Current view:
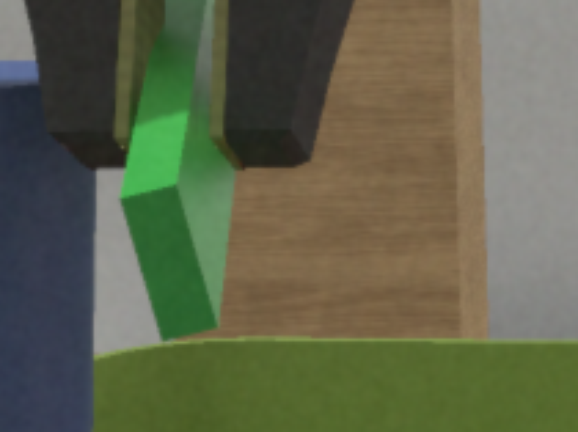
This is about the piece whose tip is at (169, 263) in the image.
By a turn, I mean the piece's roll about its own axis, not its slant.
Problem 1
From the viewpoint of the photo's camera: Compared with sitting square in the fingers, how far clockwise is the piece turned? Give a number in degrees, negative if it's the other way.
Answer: -12.0

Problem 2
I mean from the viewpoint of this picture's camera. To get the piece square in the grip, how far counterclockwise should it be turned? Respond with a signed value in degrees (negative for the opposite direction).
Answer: -12.0

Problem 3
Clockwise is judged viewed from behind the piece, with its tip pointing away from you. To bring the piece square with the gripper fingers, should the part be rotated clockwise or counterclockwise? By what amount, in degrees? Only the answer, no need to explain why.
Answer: 12.0° counterclockwise

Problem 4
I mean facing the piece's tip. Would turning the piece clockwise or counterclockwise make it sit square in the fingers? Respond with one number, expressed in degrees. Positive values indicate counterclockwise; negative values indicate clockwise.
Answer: -12.0
